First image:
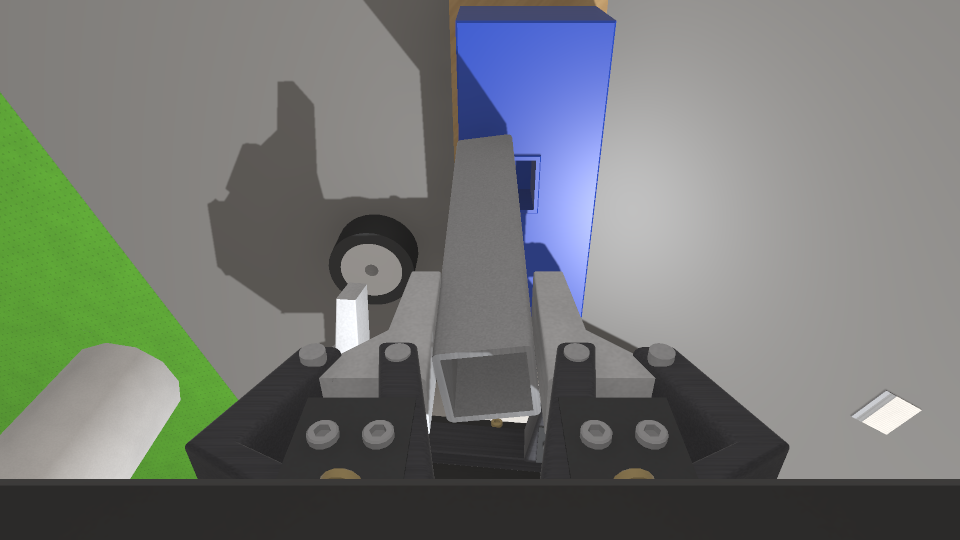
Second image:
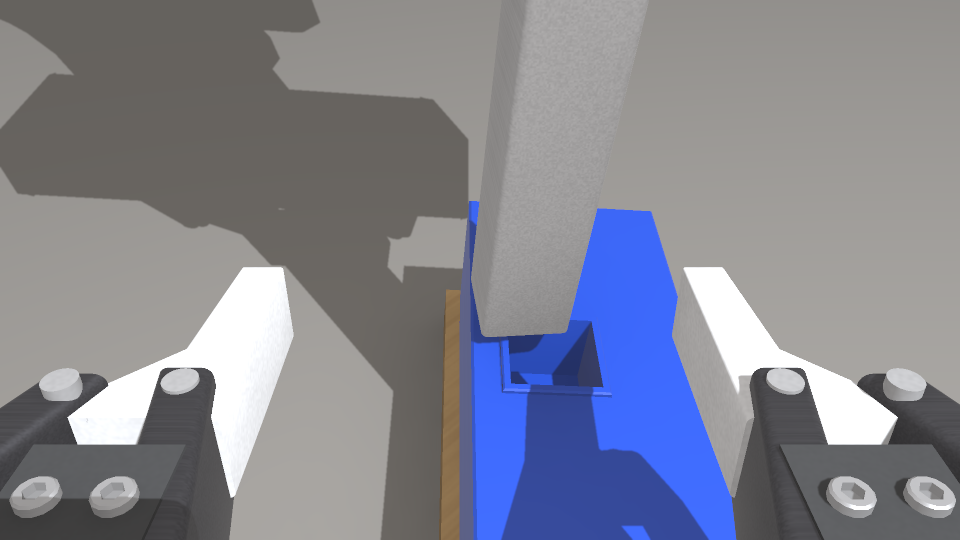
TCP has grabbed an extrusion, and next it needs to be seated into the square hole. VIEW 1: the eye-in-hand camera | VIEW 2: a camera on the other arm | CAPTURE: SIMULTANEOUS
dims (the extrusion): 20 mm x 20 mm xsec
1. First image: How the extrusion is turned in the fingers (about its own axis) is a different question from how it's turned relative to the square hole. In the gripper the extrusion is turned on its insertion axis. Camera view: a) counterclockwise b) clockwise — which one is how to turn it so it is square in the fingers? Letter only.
b

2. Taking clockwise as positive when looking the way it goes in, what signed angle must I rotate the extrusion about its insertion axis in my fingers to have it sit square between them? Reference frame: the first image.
7°

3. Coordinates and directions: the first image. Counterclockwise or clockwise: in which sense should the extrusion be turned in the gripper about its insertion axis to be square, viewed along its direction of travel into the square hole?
Clockwise

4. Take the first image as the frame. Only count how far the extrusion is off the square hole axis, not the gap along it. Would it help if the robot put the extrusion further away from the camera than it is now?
Yes

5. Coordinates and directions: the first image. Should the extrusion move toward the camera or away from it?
away

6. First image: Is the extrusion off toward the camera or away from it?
toward

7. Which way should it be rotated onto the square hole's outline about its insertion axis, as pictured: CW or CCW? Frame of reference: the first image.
CW

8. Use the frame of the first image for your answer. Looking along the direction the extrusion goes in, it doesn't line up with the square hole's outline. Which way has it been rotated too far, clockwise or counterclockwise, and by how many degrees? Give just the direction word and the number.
counterclockwise 7

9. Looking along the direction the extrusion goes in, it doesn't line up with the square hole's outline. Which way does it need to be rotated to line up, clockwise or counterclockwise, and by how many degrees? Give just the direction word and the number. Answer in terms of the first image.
clockwise 7

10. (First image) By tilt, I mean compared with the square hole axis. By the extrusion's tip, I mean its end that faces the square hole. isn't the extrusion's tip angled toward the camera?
yes

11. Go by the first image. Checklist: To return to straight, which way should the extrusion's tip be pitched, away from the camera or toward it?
The tip should be pitched 3° away from the camera.

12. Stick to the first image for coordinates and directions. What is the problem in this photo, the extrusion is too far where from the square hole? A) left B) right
A
